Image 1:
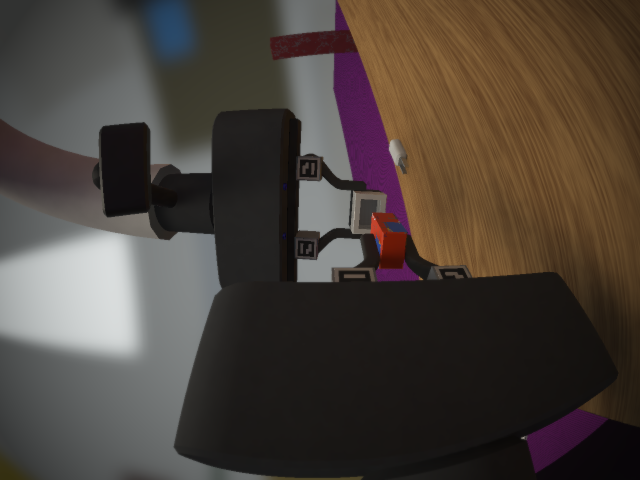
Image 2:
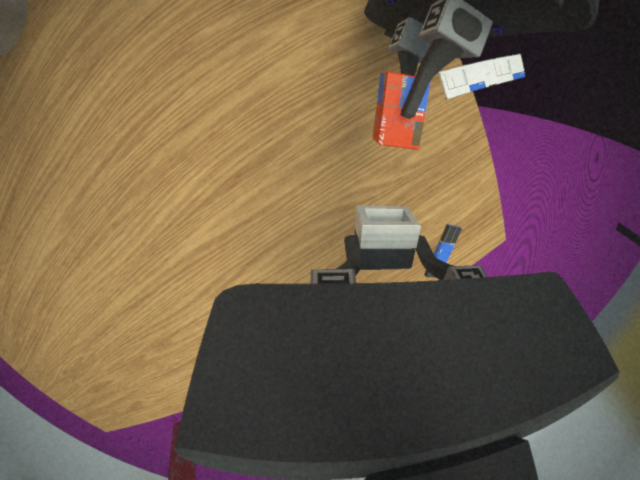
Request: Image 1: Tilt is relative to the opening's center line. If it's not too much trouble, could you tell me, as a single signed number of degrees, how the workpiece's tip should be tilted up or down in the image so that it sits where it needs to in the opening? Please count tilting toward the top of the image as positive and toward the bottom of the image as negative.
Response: -4°
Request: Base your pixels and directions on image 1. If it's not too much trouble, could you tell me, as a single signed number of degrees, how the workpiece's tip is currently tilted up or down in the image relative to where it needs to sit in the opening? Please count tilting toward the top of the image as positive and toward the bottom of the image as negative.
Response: +4°
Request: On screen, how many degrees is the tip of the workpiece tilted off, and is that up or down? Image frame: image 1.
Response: 4°, up
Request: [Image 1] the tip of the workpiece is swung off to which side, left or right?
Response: right
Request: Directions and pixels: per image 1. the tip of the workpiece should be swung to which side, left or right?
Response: left
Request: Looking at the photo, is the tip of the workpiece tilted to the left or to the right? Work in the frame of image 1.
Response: To the right.
